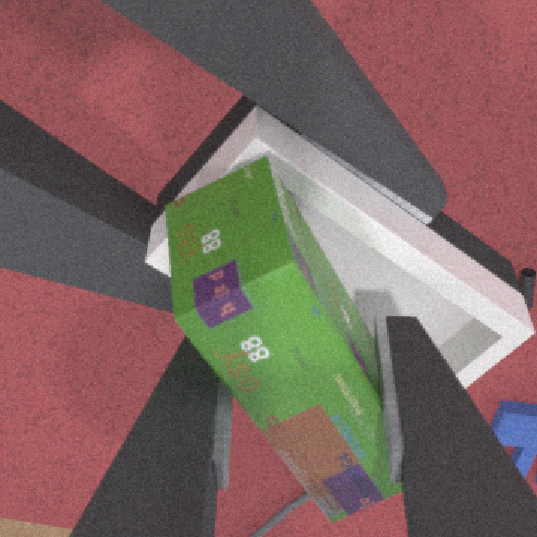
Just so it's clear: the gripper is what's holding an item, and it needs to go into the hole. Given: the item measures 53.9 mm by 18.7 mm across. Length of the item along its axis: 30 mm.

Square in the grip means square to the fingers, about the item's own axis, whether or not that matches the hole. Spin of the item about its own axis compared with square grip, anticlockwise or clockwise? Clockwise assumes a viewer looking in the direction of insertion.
anticlockwise
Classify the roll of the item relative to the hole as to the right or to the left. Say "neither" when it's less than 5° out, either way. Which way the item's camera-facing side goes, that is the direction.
right
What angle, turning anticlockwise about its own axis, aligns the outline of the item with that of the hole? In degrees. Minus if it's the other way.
25
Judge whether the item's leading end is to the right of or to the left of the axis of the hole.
left
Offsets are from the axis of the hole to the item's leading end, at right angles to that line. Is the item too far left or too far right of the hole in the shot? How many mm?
Left, 10.9 mm
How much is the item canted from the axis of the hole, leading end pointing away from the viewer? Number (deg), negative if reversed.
0
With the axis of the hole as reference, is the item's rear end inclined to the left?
no
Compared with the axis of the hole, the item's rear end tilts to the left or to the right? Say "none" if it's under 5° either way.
right
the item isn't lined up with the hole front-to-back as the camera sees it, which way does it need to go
back, away from the camera
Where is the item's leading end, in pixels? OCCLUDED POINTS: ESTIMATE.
[286, 290]
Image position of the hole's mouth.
[347, 299]
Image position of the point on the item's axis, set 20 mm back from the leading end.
[304, 365]
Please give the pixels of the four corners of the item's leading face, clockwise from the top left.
[169, 204], [264, 157], [385, 362], [304, 398]
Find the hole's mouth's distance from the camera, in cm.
17.5 cm
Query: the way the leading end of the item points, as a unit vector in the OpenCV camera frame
[-0.17, -0.59, 0.79]
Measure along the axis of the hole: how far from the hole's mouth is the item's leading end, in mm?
2.9 mm
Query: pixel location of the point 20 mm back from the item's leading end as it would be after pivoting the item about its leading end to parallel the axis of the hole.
[287, 366]
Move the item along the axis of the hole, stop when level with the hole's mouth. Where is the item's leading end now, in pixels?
[286, 280]
